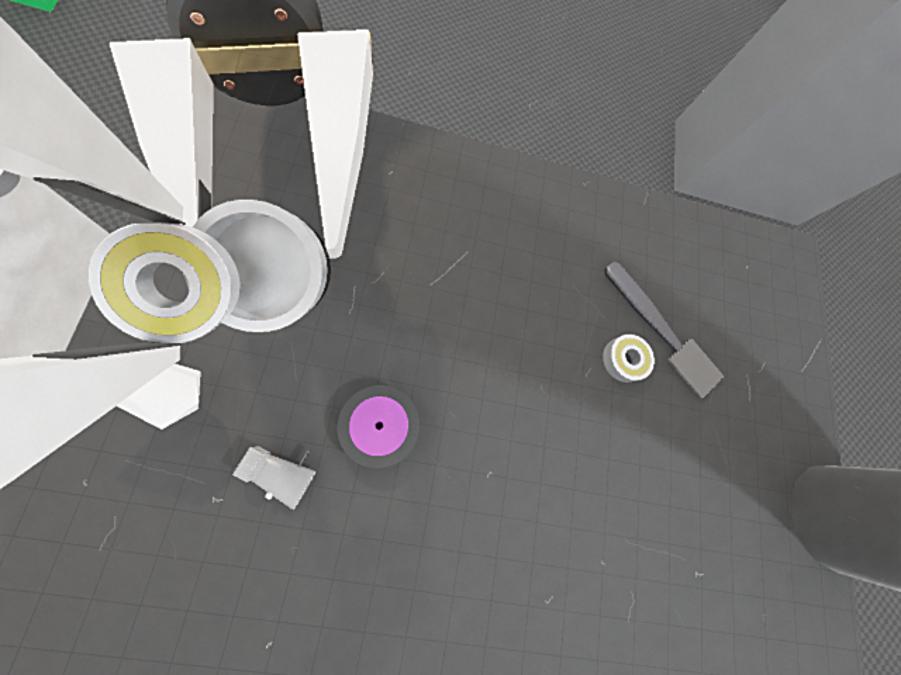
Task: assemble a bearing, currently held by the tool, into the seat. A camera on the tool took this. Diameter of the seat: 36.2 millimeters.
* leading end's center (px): (178, 281)
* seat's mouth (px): (254, 267)
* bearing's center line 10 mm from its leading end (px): (165, 284)
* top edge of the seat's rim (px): (244, 212)
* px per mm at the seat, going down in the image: 3.0
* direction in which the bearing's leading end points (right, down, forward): [-0.28, -0.24, 0.93]
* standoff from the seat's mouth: 3.1 mm
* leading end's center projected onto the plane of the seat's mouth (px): (182, 280)
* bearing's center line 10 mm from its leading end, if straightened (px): (160, 282)
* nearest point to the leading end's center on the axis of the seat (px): (251, 267)
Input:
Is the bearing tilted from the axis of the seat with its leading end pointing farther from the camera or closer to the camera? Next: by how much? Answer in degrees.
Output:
farther, 7 degrees
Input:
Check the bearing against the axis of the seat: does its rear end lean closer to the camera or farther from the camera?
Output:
closer
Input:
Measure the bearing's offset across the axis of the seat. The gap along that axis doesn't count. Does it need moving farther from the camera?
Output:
No.
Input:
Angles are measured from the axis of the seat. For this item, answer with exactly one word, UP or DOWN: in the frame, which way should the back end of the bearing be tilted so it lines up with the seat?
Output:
UP
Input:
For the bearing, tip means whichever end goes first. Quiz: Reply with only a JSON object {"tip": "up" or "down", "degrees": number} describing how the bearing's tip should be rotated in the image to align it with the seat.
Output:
{"tip": "down", "degrees": 4}
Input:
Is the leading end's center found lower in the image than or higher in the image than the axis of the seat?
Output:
lower
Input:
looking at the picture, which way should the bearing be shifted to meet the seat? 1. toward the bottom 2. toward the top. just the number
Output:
2
